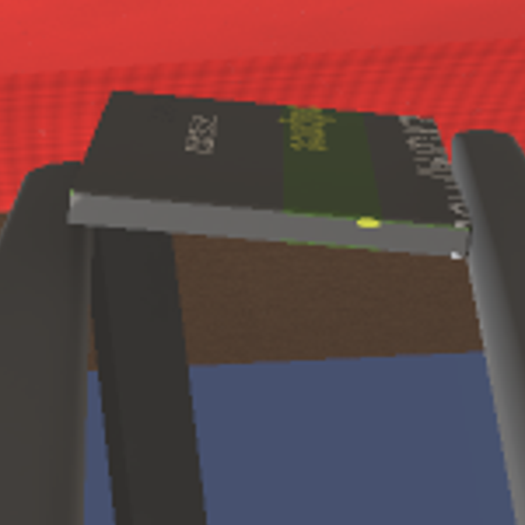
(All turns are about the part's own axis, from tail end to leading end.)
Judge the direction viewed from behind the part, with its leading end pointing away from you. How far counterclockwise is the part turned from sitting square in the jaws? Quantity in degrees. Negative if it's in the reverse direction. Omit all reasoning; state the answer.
-9

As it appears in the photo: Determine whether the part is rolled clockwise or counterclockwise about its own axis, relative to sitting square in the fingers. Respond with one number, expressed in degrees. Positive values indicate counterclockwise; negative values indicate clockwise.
-9
